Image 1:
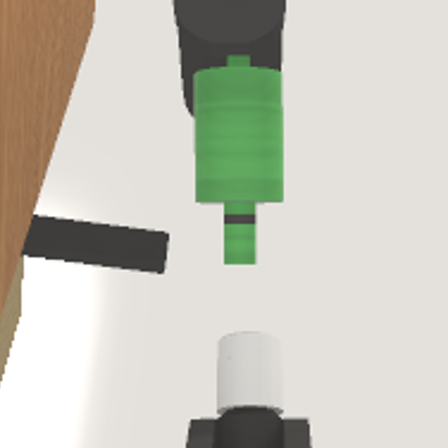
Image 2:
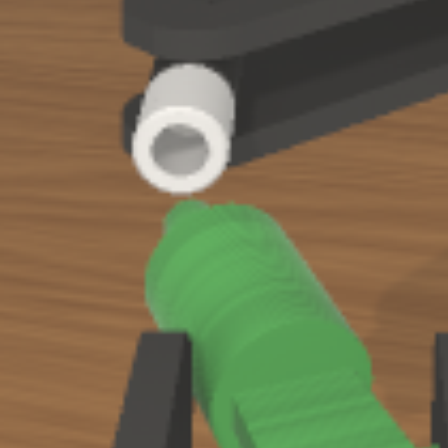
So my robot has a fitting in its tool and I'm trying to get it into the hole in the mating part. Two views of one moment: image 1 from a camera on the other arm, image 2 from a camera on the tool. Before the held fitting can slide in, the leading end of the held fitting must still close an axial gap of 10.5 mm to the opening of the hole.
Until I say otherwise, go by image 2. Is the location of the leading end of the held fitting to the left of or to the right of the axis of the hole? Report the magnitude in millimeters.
Right, 1.9 mm
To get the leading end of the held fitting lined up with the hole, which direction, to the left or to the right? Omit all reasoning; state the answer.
Left
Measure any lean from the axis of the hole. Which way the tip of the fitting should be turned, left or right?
It should be turned to the right.
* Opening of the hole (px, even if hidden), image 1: (250, 339)
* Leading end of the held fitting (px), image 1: (240, 264)
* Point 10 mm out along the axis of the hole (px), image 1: (251, 272)
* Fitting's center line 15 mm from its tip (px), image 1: (239, 159)
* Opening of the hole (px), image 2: (180, 152)
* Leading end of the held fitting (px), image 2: (188, 222)
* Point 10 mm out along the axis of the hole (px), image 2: (169, 203)
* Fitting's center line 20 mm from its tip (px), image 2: (260, 343)
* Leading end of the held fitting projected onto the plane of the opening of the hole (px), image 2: (197, 167)
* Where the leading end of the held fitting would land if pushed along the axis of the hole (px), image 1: (239, 336)
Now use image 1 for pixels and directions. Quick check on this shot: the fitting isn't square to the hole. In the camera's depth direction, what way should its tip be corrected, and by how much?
Toward the camera, 21.5°
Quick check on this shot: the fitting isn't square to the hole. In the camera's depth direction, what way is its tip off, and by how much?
Away from the camera, 21.5°
